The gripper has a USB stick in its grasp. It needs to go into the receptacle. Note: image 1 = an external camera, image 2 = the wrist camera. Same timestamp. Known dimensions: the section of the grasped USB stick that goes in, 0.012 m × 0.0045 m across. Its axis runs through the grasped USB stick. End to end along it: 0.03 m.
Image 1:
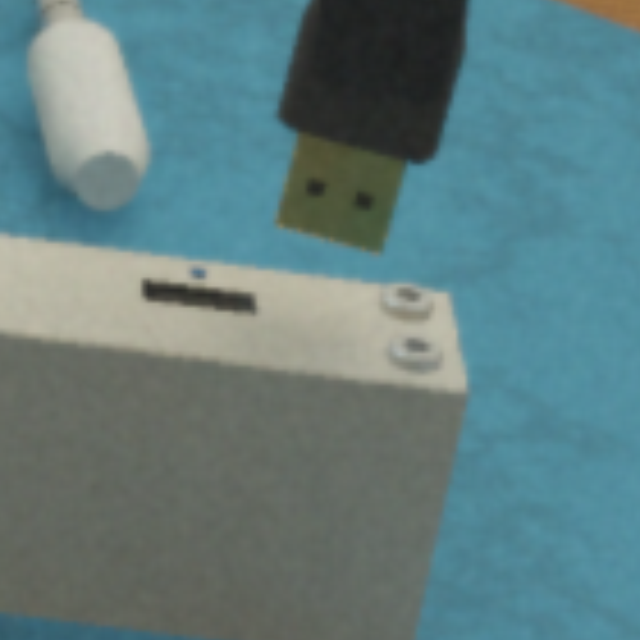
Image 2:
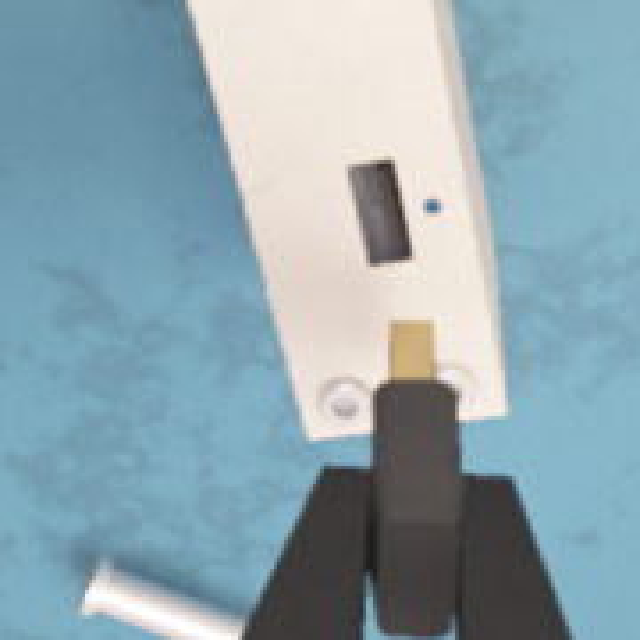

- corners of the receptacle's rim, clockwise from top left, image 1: (141, 278), (255, 293), (258, 315), (142, 300)
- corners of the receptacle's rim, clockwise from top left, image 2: (344, 165), (394, 157), (415, 260), (368, 267)
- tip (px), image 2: (409, 364)
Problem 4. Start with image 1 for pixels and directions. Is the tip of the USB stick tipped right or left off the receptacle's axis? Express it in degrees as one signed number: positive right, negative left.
-3.3
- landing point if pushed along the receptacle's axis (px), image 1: (315, 308)
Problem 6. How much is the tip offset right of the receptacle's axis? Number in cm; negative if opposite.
1.25
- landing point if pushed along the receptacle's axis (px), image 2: (409, 312)
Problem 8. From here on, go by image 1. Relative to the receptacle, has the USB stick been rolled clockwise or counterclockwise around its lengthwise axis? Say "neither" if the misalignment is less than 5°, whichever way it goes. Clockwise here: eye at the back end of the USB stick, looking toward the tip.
clockwise
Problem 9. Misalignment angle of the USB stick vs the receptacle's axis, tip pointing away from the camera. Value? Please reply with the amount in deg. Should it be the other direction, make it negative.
-1.1
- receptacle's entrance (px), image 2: (380, 213)
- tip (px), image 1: (330, 233)
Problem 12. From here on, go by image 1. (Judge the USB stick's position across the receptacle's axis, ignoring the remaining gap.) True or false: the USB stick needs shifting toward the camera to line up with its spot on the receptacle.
True
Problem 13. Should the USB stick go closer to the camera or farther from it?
Closer
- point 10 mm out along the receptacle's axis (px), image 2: (379, 266)
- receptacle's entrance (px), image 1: (199, 296)
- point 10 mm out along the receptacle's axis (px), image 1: (214, 215)
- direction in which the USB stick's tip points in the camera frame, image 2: [0.07, -0.60, 0.80]
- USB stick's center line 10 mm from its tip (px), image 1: (352, 150)
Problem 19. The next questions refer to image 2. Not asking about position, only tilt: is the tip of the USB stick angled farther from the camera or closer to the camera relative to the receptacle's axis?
closer
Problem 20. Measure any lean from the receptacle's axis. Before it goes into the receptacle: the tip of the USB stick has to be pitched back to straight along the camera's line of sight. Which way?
Away from the lens
